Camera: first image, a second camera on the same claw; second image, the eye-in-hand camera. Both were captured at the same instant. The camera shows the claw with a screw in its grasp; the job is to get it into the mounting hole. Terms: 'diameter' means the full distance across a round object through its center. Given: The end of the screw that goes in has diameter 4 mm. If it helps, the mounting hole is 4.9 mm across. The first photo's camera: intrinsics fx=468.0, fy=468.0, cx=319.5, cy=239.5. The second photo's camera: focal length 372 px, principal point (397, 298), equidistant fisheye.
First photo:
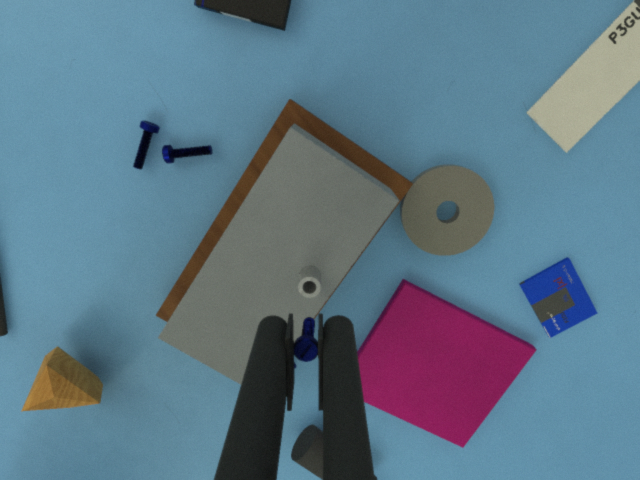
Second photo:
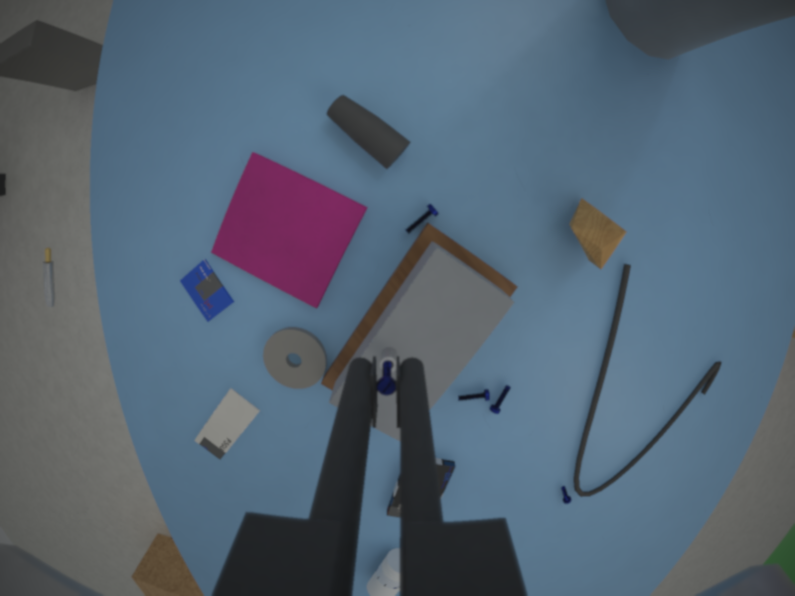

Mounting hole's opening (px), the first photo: (309, 287)
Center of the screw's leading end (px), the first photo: (309, 322)
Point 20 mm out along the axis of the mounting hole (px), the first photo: (307, 312)
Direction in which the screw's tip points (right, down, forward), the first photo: [0.03, -0.26, 0.96]
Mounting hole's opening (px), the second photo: (388, 364)
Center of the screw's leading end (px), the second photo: (387, 364)
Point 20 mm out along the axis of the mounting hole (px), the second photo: (387, 385)
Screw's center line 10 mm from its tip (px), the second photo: (386, 375)
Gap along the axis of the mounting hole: 13 mm
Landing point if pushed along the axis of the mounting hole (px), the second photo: (387, 351)
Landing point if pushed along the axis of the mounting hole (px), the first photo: (310, 305)
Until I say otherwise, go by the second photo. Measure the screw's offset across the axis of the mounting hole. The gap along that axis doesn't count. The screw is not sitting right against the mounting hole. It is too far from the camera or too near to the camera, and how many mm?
Too near to the camera, by 7 mm.
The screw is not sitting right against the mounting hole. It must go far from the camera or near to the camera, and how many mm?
Far from the camera, by 7 mm.
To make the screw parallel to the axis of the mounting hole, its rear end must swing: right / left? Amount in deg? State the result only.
Left, 2°
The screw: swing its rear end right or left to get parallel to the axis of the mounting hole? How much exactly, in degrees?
Left, 2°
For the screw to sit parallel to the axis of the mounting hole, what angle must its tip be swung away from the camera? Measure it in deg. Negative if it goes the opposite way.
2
